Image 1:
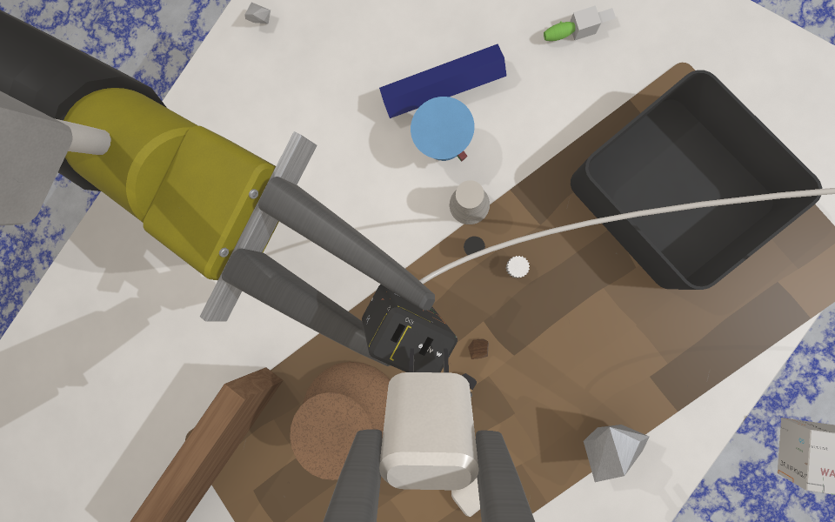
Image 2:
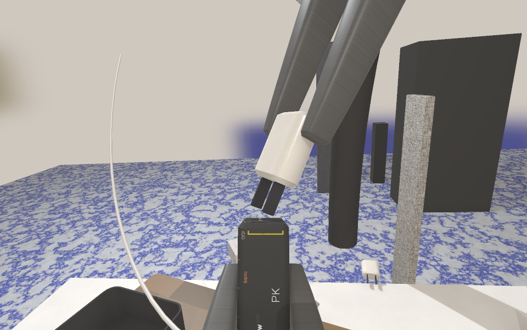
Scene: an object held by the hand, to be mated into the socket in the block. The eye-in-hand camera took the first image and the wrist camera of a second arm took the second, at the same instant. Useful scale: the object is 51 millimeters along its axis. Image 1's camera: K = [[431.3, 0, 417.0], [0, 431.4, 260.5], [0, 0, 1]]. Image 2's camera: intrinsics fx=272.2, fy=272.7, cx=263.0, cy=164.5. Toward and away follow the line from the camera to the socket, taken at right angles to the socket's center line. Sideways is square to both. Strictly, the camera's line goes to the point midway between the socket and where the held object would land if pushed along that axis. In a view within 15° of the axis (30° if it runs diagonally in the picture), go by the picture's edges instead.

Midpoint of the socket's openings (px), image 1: [412, 339]
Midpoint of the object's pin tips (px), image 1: [428, 354]
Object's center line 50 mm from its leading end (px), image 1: [428, 473]
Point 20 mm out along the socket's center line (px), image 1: [422, 360]
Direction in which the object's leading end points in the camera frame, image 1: [0.02, -0.48, 0.87]
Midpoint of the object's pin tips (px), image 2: [261, 210]
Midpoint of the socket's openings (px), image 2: [258, 220]
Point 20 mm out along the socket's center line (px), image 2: [258, 178]
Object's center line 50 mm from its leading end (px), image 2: [298, 118]
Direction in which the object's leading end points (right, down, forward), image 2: [-0.38, 0.92, -0.07]
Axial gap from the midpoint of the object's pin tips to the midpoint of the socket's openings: 4.4 mm
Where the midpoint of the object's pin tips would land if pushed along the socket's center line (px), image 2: [261, 219]
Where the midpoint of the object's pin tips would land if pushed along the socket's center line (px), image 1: [426, 349]
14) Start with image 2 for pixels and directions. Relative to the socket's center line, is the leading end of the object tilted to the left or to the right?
Left
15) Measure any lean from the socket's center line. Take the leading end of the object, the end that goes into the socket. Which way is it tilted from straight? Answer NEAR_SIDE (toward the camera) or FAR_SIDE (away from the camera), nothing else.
FAR_SIDE
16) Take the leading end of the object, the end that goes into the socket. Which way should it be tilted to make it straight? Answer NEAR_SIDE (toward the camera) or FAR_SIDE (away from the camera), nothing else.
NEAR_SIDE
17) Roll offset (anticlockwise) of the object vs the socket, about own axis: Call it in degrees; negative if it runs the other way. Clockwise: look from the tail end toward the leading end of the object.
31
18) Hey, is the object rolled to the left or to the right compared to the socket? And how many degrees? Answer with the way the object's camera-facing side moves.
Right, 31°
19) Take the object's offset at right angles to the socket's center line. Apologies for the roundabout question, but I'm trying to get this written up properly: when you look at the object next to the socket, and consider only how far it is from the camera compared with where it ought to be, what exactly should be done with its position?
Move it closer to the camera
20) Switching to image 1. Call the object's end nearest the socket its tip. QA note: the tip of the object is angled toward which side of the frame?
Right
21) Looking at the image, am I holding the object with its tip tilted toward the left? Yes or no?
No
